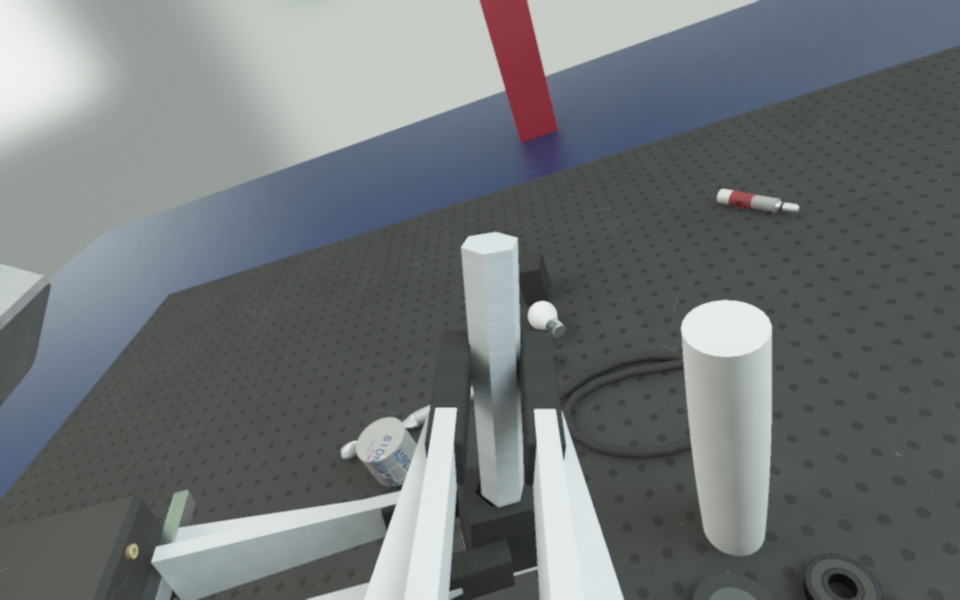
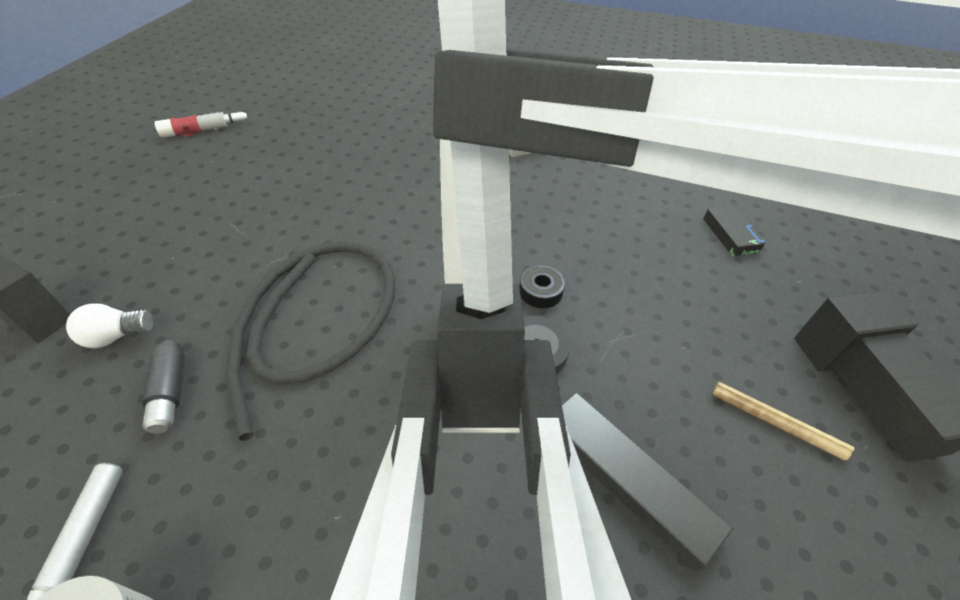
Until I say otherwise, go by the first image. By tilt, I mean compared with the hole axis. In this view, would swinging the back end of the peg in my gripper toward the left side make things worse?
Yes
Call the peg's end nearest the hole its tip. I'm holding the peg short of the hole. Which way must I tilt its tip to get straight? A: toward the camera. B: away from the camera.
B
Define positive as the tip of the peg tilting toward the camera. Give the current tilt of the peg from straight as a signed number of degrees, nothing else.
3
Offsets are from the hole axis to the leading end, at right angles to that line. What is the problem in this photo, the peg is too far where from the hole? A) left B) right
B
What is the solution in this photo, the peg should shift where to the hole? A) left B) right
A
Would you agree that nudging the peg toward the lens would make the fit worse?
Yes
